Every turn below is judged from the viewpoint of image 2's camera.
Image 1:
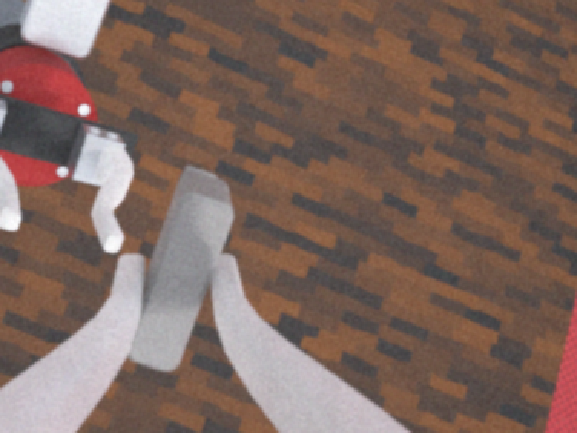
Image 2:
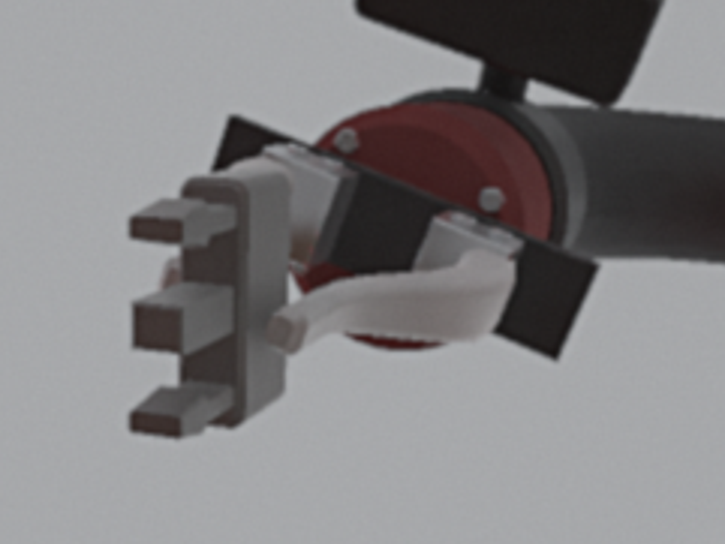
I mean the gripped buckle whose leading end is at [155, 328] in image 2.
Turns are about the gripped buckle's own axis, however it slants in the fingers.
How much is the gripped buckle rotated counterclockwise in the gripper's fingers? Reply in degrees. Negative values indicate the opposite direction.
+19
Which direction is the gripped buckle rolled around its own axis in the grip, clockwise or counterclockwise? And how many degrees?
Counterclockwise, 19 degrees
